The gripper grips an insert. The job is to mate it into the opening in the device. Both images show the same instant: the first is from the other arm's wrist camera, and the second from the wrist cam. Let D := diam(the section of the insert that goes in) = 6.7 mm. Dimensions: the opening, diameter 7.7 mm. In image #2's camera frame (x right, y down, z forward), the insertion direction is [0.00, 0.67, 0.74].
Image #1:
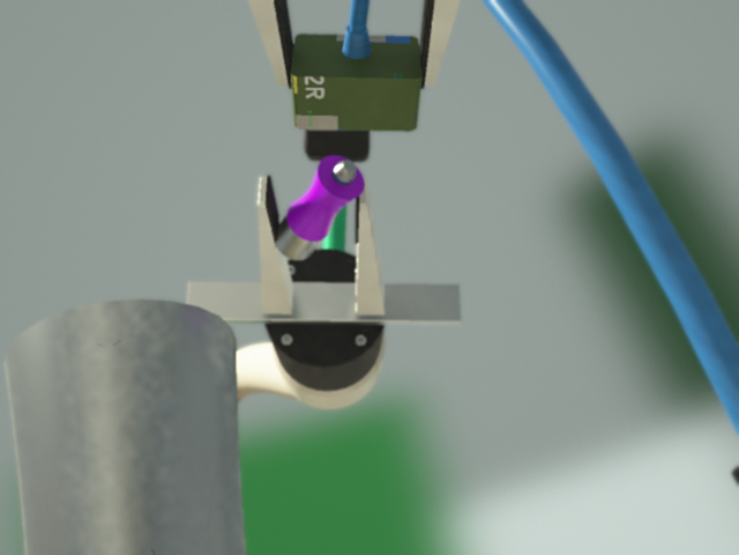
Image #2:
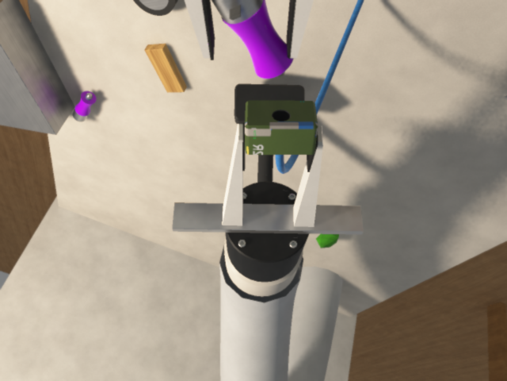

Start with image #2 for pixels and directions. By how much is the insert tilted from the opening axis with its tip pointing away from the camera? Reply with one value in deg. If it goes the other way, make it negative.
13
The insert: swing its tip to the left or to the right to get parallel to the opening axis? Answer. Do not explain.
Left
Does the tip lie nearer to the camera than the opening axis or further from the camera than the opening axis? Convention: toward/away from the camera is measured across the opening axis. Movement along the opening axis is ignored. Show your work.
Tip at (280,72), opening at (281,115)
Gap along the axis ≈ 25.2 mm
Pushed straight in, it lands at (277,123)
Its miss has a component of 8.4 px nearer to the camera
Scale that way ≈ 1.46 px/mm
Offset = 8.4 / 1.46 = 5.8 mm
Answer: Nearer
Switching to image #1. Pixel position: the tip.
(349,165)
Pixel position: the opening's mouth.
(355,105)
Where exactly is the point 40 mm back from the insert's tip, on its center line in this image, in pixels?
(300,231)
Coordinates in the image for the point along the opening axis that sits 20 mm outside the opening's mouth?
(355,164)
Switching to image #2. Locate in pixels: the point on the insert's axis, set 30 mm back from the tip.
(246,12)
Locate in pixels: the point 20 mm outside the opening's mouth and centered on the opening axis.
(283,76)
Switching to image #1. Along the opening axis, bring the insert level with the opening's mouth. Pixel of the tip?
(350,93)
